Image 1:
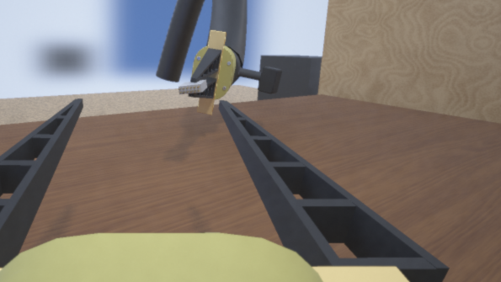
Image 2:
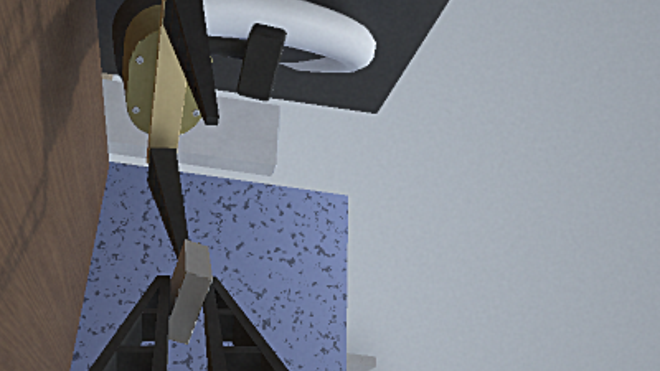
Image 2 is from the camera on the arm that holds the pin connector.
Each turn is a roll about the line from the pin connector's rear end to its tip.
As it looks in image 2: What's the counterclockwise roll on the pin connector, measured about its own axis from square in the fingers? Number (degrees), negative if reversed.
-17.3
